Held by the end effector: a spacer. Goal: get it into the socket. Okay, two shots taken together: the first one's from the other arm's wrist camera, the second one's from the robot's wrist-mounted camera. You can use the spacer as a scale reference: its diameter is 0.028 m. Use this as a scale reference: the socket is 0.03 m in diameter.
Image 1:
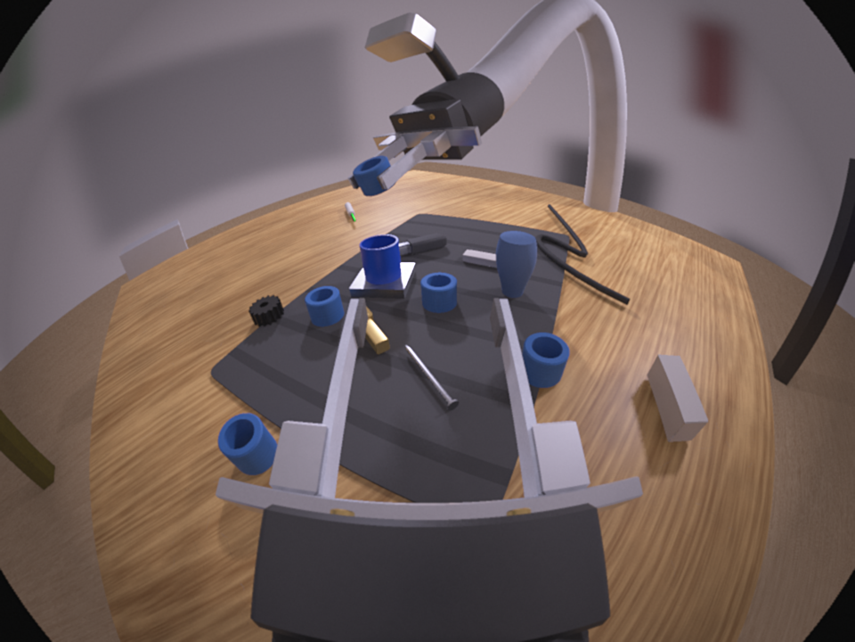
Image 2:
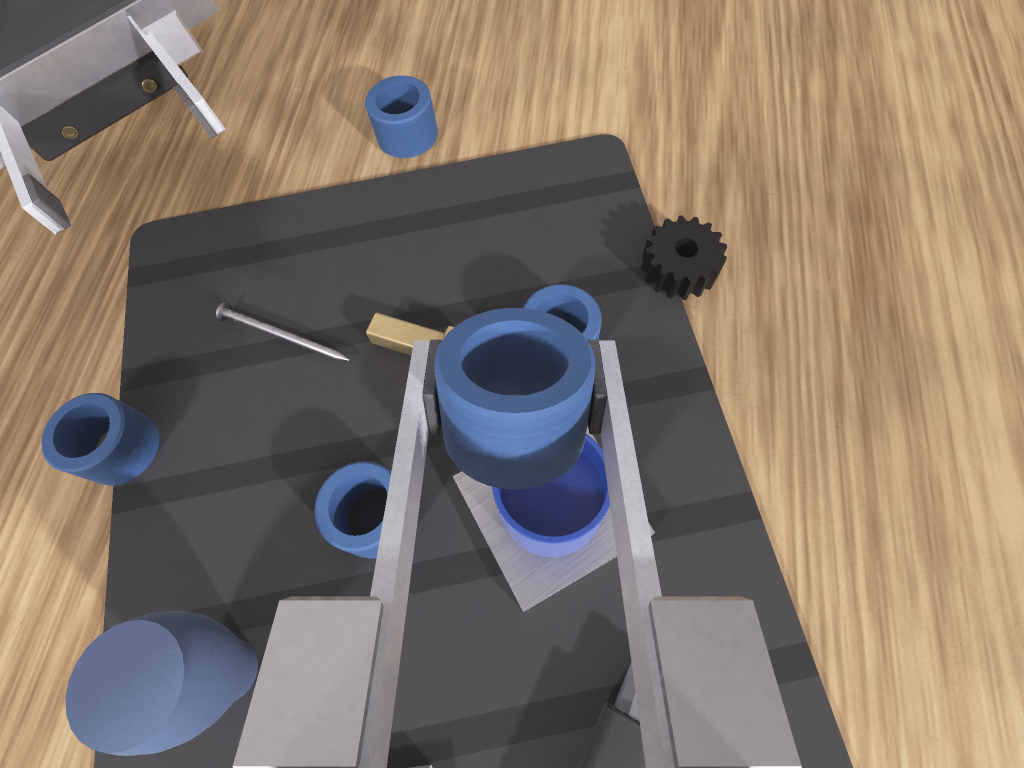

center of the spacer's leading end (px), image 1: (379, 186)
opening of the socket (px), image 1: (378, 241)
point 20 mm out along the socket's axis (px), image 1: (375, 219)
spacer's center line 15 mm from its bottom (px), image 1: (372, 170)
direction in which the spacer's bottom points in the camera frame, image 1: [0.31, 0.57, 0.76]
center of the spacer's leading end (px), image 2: (514, 429)
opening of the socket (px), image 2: (552, 480)
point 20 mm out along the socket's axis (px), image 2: (553, 461)
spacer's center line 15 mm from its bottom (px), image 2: (514, 376)
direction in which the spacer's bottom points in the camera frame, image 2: [0.00, 0.69, 0.72]
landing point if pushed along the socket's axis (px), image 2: (522, 485)
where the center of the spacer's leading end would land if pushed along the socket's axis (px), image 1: (386, 242)

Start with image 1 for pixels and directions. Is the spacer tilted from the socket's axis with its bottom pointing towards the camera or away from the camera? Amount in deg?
13° away

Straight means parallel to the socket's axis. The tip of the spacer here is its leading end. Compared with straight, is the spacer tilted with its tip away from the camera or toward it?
It's tilted with its tip away from the camera.

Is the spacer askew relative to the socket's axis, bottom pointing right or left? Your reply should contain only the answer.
right

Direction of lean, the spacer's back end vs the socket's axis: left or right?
left

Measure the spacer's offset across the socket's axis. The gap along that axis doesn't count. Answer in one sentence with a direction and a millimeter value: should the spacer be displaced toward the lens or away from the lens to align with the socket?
It should be displaced 5.3 mm away from the lens.

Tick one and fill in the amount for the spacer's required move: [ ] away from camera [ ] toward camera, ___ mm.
Away from camera, 5.3 mm

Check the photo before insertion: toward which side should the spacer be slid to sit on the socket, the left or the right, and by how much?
The left, 6.4 mm

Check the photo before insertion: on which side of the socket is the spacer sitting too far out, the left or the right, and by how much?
The right, 6.4 mm

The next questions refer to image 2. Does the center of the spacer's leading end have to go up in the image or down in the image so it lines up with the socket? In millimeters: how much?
1.1 mm up

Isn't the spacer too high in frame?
No

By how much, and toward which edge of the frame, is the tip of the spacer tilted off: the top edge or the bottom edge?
21° toward the bottom edge

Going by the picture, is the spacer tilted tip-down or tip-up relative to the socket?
tip-down

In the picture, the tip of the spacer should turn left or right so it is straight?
right

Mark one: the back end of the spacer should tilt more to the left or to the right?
left
